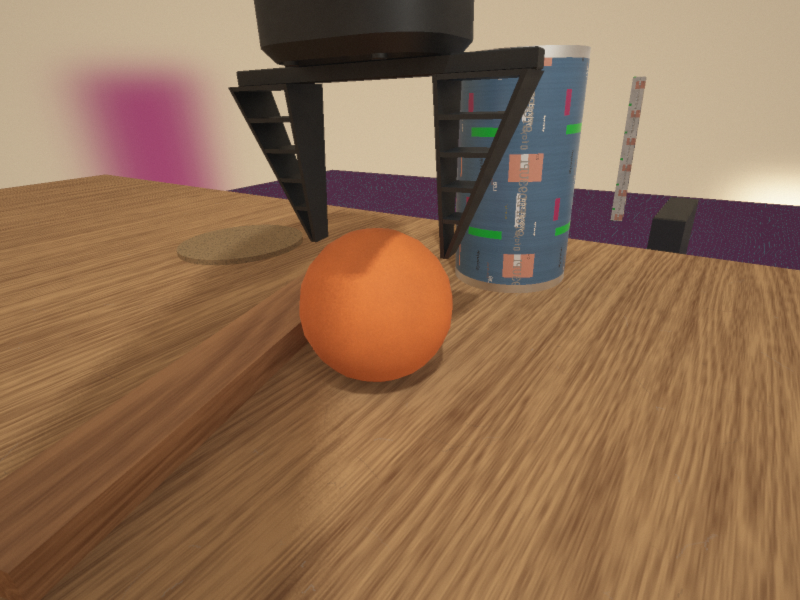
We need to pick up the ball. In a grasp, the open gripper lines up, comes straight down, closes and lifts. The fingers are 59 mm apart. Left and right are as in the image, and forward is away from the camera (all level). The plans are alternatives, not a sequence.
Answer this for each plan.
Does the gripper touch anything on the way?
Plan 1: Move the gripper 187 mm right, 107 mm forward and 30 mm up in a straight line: Yes
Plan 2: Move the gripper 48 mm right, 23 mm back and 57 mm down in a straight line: Yes
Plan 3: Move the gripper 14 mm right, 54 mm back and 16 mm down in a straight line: Yes
